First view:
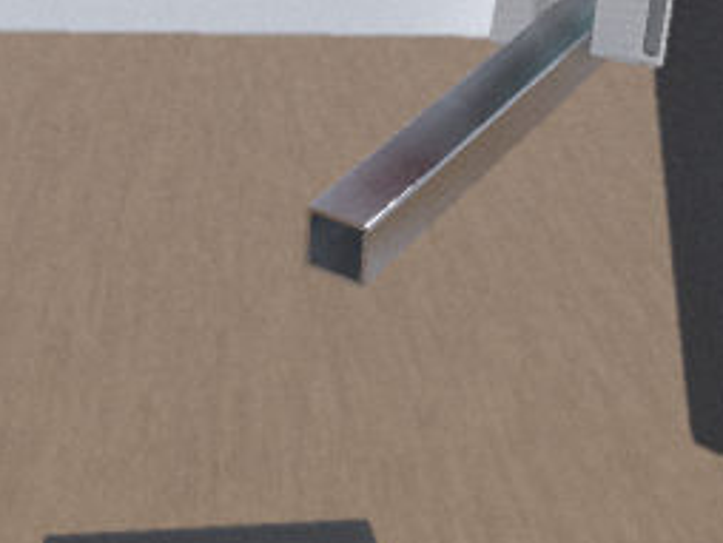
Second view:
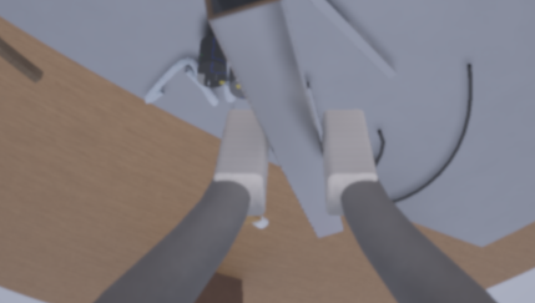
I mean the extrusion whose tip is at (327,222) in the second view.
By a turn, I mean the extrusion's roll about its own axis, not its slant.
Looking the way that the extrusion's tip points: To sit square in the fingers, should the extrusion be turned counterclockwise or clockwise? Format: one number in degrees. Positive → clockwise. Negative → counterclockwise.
14
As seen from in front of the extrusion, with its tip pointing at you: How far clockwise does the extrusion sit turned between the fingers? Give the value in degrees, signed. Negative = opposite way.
14
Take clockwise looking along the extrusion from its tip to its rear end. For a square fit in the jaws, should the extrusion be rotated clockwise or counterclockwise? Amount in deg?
Counterclockwise, 14°
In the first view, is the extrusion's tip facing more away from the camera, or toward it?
Toward
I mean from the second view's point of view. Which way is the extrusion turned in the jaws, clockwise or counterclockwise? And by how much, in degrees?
Counterclockwise, 14°
